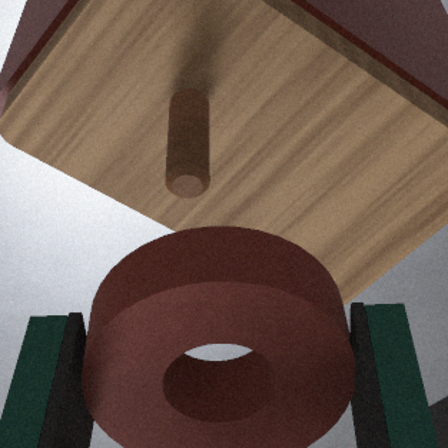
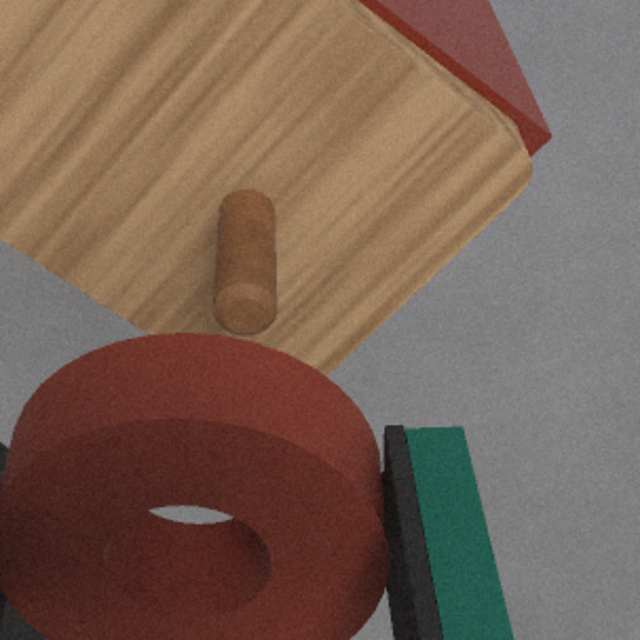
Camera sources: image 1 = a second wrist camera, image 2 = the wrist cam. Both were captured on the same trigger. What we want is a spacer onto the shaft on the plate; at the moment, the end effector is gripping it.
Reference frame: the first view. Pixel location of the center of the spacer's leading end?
(217, 323)

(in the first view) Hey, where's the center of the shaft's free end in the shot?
(187, 186)

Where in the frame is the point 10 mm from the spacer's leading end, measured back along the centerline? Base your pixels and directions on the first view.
(219, 379)

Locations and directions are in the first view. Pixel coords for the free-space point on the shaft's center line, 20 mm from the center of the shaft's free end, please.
(185, 276)

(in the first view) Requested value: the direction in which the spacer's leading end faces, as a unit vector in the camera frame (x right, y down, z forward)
[-0.04, -0.51, 0.86]

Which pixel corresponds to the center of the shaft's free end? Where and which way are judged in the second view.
(245, 315)

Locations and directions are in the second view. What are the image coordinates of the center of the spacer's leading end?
(194, 471)

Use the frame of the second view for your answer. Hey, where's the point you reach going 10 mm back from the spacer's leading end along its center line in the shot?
(188, 556)

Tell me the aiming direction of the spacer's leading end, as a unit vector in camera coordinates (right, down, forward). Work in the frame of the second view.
[0.06, -0.53, 0.85]

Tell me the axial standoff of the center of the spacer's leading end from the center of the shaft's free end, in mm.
27.8

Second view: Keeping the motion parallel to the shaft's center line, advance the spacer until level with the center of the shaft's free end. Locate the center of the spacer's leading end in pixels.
(205, 304)

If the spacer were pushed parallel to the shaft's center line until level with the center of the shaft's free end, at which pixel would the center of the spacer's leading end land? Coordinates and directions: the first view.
(215, 192)

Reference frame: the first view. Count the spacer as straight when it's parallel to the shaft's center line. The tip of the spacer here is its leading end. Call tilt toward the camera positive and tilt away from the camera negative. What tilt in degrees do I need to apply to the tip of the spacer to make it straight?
+5°

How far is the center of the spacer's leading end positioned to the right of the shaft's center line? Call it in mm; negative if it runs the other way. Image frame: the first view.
4.6

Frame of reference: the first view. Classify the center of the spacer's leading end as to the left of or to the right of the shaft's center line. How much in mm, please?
4.6 mm right

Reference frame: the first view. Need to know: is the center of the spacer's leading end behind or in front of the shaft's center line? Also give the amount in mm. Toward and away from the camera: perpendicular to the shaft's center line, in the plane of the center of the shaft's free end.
1.3 mm behind
